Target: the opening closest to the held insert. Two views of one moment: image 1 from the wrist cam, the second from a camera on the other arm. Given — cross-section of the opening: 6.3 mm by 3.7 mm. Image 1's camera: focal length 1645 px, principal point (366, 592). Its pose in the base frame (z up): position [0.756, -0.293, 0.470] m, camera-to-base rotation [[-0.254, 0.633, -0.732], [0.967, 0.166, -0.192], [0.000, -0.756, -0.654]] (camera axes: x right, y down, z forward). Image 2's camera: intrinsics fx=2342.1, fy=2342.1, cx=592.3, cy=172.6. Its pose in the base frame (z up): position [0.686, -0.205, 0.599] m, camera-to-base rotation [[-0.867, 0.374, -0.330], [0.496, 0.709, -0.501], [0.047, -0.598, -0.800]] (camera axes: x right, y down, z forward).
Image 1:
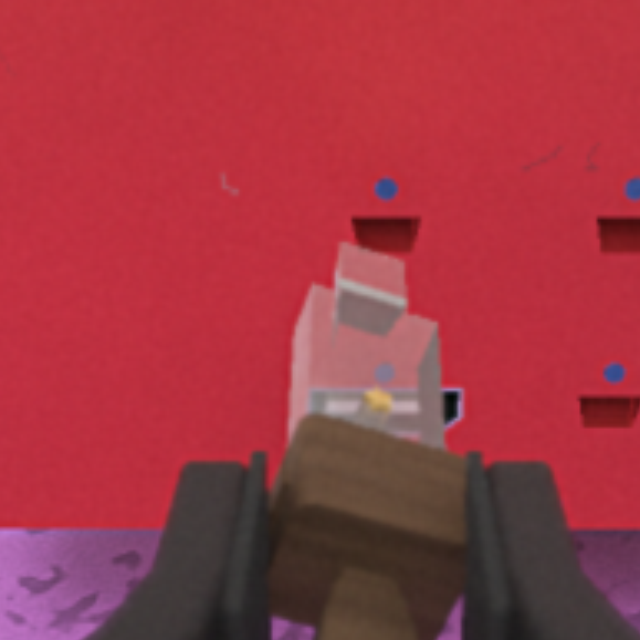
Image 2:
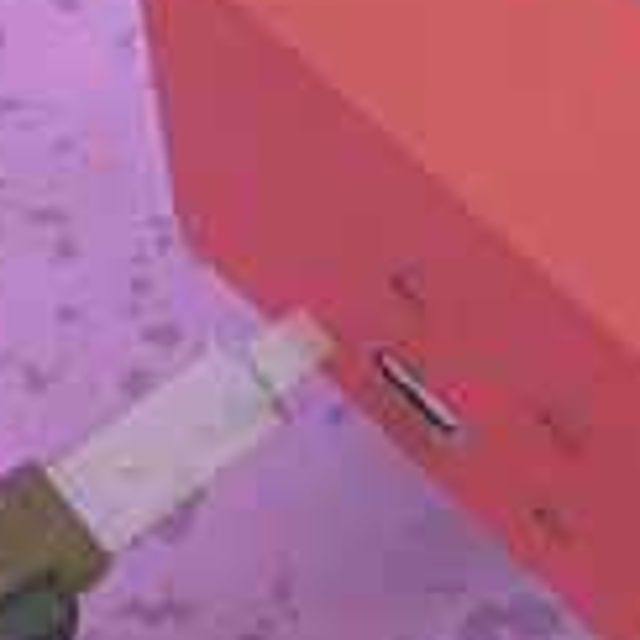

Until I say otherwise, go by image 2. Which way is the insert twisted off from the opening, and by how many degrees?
Clockwise, 20°

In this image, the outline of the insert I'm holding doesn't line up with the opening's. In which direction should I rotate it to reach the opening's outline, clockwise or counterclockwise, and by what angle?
Counterclockwise, 20°.

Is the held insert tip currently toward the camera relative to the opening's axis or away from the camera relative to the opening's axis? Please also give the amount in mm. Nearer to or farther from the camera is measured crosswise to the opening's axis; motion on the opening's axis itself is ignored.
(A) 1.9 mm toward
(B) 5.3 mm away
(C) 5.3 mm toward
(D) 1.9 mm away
A

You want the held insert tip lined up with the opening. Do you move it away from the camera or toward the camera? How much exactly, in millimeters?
Away, 1.9 mm

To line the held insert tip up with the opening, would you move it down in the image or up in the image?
Down

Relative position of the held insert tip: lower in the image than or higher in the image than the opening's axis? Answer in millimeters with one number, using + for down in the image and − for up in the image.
-3.0
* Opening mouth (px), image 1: (385, 235)
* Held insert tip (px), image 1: (366, 266)
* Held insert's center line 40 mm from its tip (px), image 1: (365, 574)
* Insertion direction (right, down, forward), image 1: [0.00, -0.65, 0.76]
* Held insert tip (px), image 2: (317, 331)
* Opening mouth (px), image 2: (410, 298)
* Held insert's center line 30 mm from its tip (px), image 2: (73, 513)
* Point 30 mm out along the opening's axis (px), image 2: (179, 472)
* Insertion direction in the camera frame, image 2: [0.71, -0.54, 0.45]
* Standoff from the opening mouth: 10.8 mm
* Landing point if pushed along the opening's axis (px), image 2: (398, 270)
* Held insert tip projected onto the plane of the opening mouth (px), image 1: (366, 204)
